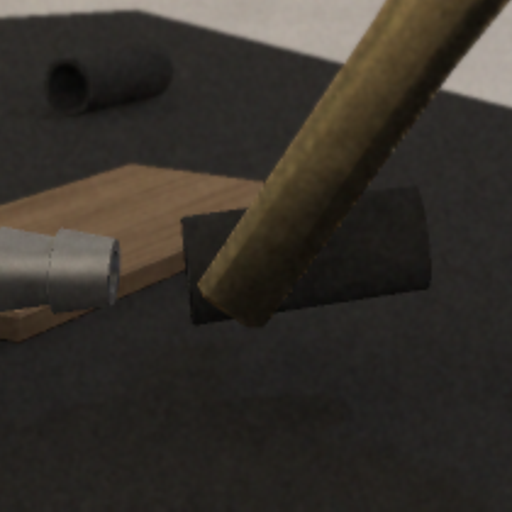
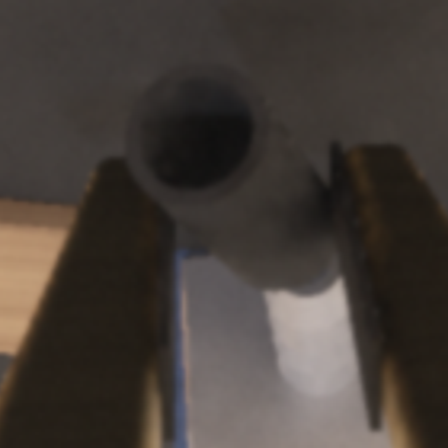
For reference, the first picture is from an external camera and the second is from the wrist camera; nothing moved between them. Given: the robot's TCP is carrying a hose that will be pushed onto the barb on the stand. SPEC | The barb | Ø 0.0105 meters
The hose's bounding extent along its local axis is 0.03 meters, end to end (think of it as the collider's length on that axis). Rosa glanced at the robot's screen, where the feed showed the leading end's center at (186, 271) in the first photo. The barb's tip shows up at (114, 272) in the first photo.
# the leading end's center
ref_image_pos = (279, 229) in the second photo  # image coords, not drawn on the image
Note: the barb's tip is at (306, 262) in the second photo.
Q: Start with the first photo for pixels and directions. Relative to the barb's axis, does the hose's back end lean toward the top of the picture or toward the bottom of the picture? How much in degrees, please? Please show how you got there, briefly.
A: Leading end at (186, 271)
30 mm back along its center line: (419, 236)
If it were straight, that would be at (424, 276)
The difference has a component of 39.7 px toward the top of the picture
At about 7.84 px/mm, that's 39.7 / 7.84 = 5.1 mm
Its back end leans asin(5.1 / 30) = 10° that way, so its leading end points toward the bottom of the picture
Final answer: 10° up

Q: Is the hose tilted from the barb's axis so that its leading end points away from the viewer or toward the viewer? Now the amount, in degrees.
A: 9° toward

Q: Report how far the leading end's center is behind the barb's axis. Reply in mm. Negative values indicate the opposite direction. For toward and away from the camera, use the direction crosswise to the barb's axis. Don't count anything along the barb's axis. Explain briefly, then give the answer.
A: The first photo: leading end at (186, 271), barb at (114, 272)
The second photo: leading end at (279, 229), barb at (306, 262)
Let g be the gap along the axis, d the offset away from the first photo's camera, and s the offset downward in the first photo
s ≈ -0.3 mm
In the first photo it looks 8.8 mm out along the axis: 0.98 g + 0.18 d = 8.8
In the second photo it looks -2.3 mm across the axis (right is positive): -0.95 d + 0.31 s = -2.3
Solving: g = 8.6 mm, d = 2.3 mm
Final answer: +2.3
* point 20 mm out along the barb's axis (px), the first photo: (276, 275)
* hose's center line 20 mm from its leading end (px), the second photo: (227, 169)
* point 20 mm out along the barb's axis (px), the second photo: (294, 181)
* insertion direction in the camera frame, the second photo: [0.12, 0.59, 0.80]
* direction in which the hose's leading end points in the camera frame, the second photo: [0.30, 0.46, 0.84]
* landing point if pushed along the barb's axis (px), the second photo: (285, 261)
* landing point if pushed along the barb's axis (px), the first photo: (117, 269)
